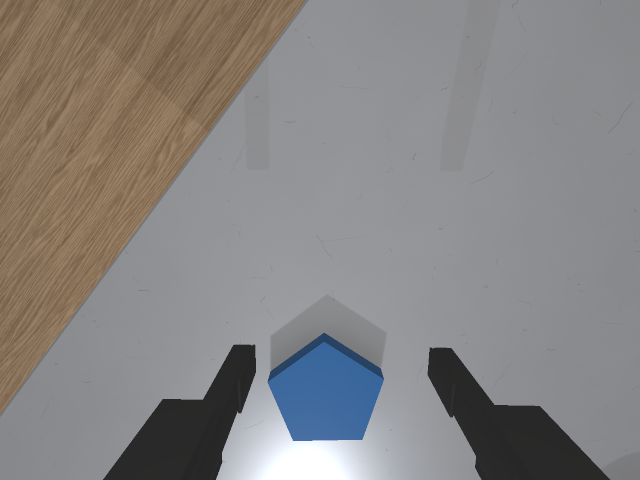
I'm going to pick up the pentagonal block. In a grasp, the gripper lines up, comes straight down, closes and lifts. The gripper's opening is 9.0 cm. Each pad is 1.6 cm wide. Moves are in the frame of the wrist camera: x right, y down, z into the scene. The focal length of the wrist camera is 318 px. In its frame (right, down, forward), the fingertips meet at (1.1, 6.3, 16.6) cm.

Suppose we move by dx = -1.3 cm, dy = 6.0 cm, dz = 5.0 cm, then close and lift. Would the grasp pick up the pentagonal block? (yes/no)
yes
